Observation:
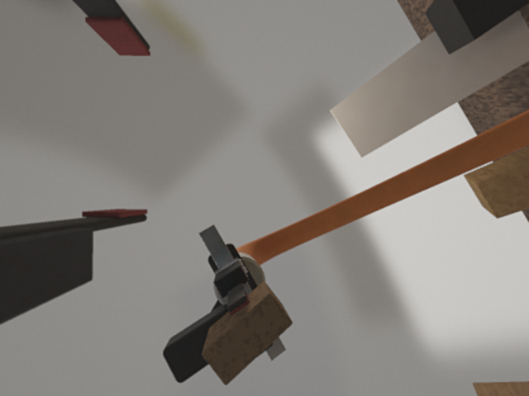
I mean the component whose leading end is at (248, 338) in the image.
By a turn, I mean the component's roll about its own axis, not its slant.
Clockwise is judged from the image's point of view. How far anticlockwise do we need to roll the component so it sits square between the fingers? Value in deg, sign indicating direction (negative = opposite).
-8
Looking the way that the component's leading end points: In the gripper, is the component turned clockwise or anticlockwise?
clockwise
